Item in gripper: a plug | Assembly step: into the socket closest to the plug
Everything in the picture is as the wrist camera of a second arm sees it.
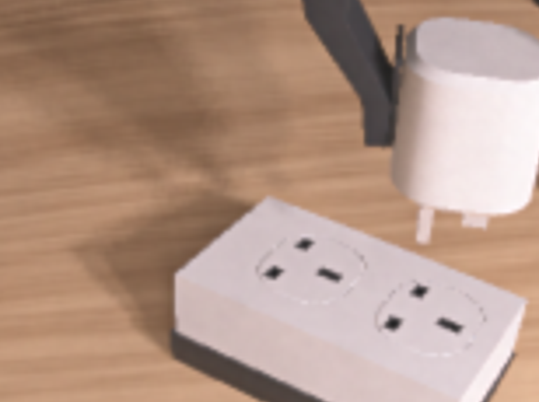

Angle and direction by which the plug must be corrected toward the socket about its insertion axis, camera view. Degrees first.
24° clockwise
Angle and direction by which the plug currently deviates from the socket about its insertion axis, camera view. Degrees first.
24° counterclockwise
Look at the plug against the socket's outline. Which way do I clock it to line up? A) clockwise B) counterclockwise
A
